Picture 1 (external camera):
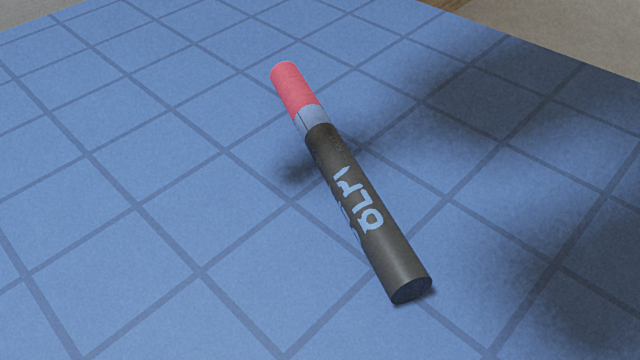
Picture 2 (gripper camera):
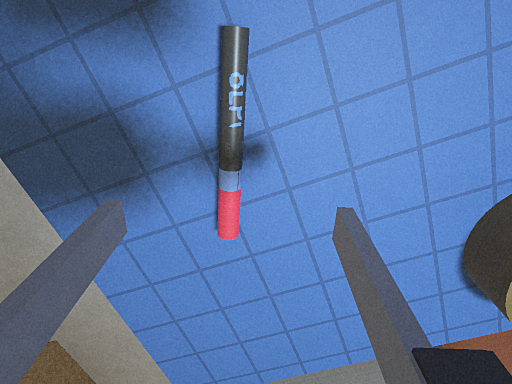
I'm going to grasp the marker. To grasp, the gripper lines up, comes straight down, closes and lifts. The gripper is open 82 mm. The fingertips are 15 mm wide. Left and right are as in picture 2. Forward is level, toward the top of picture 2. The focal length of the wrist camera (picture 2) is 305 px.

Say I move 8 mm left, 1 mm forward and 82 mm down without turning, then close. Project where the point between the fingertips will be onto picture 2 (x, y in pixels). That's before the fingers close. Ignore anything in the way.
(229, 150)

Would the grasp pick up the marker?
No

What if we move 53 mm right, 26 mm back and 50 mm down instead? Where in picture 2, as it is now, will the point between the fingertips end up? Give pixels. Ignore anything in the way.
(331, 214)

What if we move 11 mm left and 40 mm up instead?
(175, 292)
